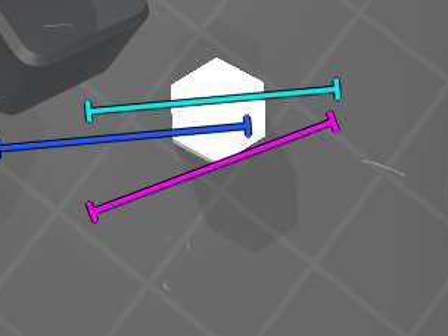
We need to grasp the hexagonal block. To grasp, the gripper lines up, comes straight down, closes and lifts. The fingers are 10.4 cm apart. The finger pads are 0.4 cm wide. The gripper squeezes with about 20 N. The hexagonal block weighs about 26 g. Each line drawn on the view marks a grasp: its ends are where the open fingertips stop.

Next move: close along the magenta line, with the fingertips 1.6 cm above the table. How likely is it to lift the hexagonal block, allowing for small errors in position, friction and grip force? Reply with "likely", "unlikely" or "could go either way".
unlikely
